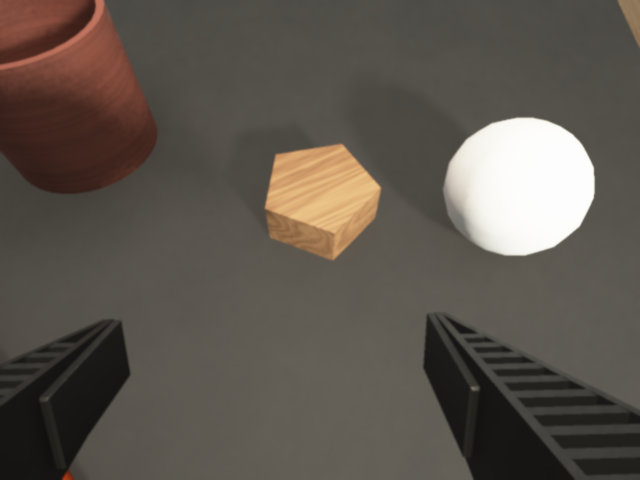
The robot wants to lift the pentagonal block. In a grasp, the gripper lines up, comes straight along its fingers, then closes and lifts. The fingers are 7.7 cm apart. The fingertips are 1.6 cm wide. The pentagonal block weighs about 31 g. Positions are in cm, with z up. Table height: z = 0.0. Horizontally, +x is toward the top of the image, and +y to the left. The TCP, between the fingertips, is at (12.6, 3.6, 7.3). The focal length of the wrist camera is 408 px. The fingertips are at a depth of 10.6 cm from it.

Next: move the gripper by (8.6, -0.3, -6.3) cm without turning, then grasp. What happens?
It's held firmly, and lifts cleanly.
